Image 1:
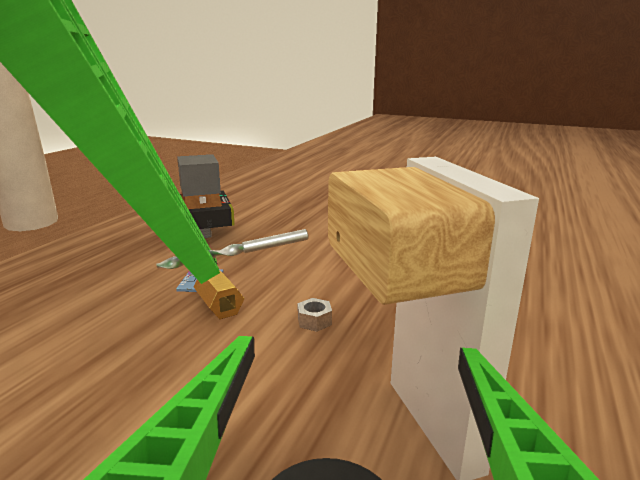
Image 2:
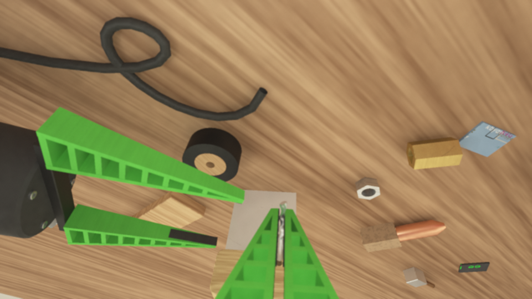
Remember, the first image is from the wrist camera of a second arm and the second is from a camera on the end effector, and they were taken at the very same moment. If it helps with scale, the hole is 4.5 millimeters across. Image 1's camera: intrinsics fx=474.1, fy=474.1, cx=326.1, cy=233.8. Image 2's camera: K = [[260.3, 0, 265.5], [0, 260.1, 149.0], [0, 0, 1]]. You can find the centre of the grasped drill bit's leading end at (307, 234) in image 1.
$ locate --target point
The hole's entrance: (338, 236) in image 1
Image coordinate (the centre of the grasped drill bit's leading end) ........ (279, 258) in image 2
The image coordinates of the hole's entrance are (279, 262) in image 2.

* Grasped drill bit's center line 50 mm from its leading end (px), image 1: (167, 264)
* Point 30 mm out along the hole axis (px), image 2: (280, 241)
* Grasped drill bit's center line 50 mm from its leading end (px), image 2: (283, 206)
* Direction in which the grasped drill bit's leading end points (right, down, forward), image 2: [-0.01, 0.80, 0.60]
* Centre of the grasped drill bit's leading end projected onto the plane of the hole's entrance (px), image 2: (279, 266)
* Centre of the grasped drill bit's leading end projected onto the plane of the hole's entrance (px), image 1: (338, 230)
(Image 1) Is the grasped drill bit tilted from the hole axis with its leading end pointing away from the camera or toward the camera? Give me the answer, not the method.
Toward
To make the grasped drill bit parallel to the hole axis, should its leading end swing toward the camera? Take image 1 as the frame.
No
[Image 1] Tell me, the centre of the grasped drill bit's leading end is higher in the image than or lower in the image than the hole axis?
Higher
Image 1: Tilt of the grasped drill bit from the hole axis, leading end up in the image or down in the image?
Up
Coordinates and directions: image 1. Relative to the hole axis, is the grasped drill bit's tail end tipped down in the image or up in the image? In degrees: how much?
Down, 6°
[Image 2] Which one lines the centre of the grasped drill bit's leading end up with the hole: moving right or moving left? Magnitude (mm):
0 mm
